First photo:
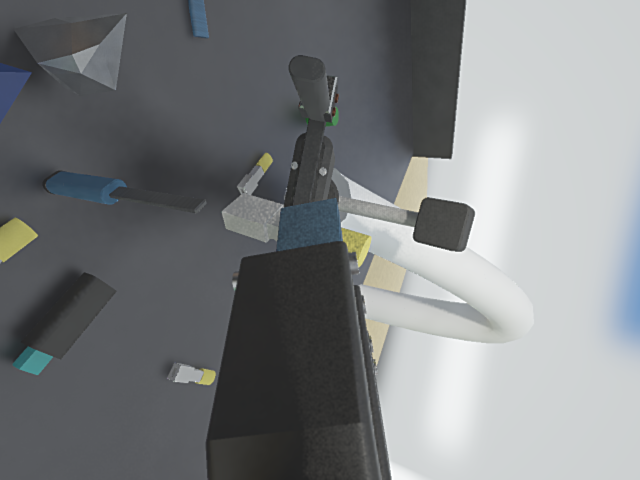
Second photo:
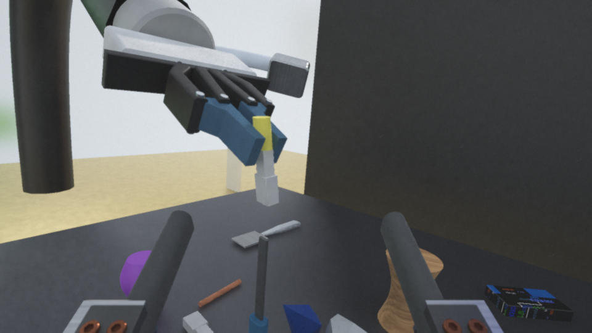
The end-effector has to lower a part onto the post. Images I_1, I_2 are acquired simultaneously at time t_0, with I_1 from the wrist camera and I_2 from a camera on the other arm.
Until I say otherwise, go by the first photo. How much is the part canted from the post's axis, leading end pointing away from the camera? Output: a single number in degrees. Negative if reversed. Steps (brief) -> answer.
If it were straight, the part would be seen about 50° from end-on
It's seen about 55° from end-on
Its tail end leans 55 - 50 = 5° away from the camera, so its leading end points toward the camera
Answer: -5
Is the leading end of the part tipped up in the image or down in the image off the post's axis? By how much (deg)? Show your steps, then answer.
Leading end at (234, 210)
50 mm back along its center line: (364, 251)
If it were straight, that would be at (365, 232)
The difference has a component of 19.3 px down in the image
At about 3.25 px/mm, that's 19.3 / 3.25 = 5.9 mm
Its tail end leans asin(5.9 / 50) = 7° that way, so its leading end points up in the image
Answer: up, 7°
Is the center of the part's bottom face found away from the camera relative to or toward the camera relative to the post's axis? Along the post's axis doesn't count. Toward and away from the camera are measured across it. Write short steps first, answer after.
The first photo: leading end at (234, 210), post at (201, 206)
The second photo: leading end at (267, 202), post at (263, 237)
Let g be the gap along the axis, d the offset away from the first photo's camera, and s the offset downward in the first photo
s ≈ -0.6 mm
In the first photo it looks 11.1 mm out along the axis: 0.71 g + 0.71 d = 11.1
In the second photo it looks 20.7 mm out along the axis: 0.9 g - 0.43 d + 0.05 s = 20.7
Solving: g = 20.6 mm, d = -5.0 mm
Answer: toward
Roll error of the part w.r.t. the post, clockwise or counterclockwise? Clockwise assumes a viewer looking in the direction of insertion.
clockwise
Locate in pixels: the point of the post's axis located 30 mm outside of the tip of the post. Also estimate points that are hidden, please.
(263, 216)
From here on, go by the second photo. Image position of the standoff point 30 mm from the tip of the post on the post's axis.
(266, 189)
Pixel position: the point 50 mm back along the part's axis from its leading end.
(261, 117)
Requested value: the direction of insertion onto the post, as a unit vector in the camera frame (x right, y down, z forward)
[-0.08, 0.98, 0.19]
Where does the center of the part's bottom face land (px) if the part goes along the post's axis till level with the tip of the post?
(265, 234)
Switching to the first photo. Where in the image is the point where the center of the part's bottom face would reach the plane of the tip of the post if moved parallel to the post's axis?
(192, 203)
